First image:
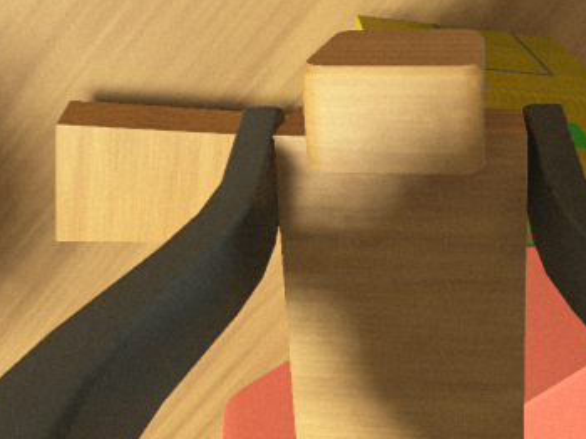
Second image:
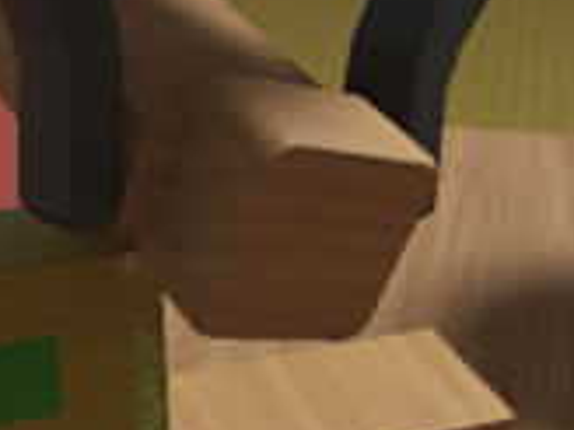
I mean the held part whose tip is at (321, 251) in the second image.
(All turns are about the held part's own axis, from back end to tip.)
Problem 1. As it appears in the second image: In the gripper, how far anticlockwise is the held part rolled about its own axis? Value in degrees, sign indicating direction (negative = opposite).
-7
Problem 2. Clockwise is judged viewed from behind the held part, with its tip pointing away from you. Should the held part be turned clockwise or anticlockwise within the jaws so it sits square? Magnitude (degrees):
clockwise, 7 degrees
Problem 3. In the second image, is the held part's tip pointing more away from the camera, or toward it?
toward
